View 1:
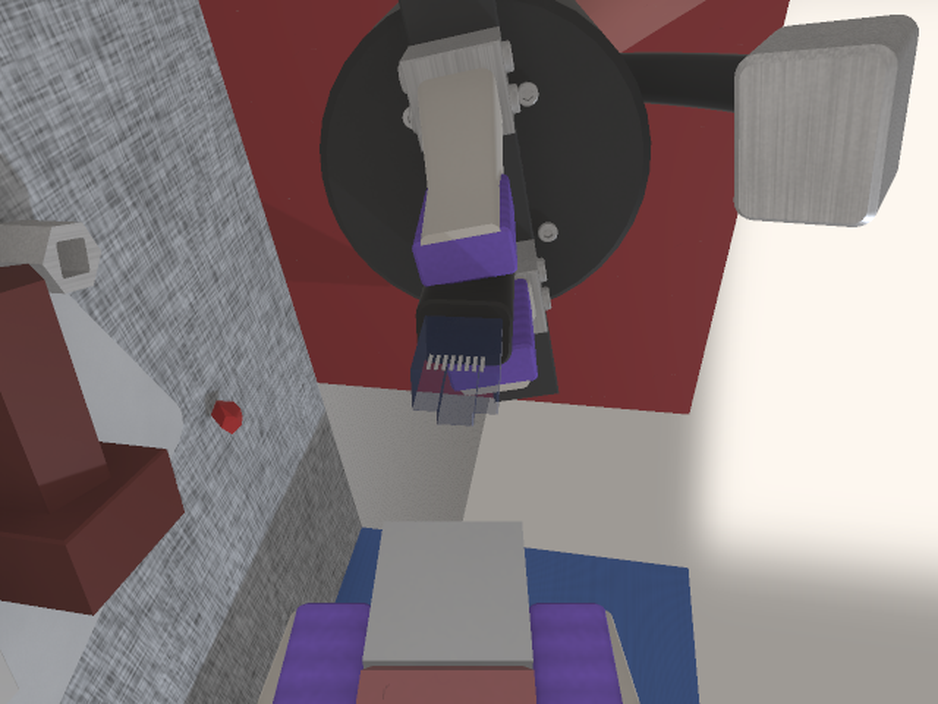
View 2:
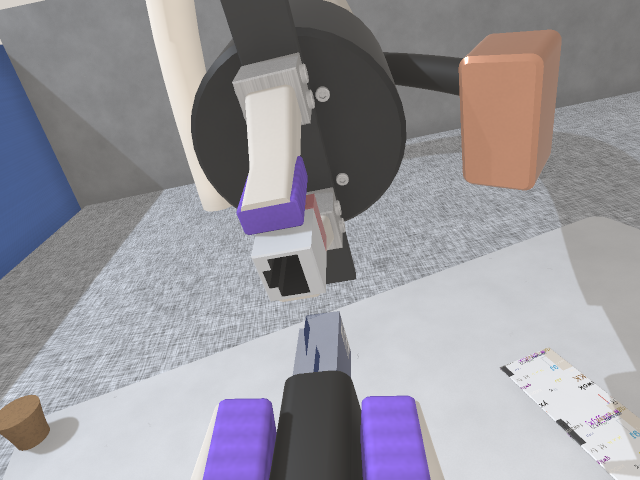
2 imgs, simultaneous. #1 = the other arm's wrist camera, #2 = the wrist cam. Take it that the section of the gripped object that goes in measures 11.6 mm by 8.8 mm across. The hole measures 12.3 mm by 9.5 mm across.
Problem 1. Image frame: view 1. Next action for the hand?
Swing the gripped object's tail end 4° to the left, pivoting on its tip. Move the gripped object 1 mm to the right and 10 mm away from the viewer. Then push it straight in.
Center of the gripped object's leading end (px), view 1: (454, 393)
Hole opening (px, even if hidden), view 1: (454, 561)
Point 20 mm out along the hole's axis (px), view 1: (457, 443)
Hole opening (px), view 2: (289, 276)
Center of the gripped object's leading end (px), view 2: (329, 333)
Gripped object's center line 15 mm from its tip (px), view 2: (324, 398)
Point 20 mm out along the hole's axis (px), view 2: (281, 343)
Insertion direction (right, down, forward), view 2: [0.01, -0.61, 0.79]
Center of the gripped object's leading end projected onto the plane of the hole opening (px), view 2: (329, 270)
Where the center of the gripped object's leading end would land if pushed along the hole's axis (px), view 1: (450, 502)
